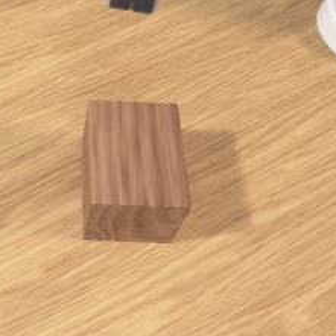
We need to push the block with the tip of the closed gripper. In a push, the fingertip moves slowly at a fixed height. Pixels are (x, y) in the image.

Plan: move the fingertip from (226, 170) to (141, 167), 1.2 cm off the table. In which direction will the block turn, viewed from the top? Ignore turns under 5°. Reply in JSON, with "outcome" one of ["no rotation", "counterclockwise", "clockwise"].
{"outcome": "counterclockwise"}
